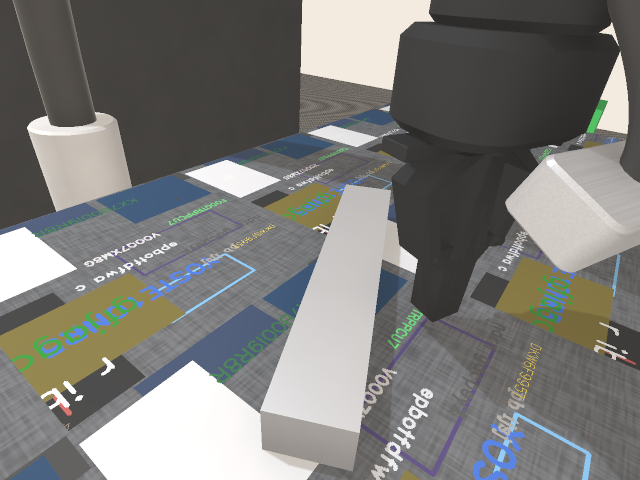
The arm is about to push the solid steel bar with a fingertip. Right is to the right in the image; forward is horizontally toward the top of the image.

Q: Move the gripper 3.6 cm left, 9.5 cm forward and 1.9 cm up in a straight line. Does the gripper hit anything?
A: Yes.
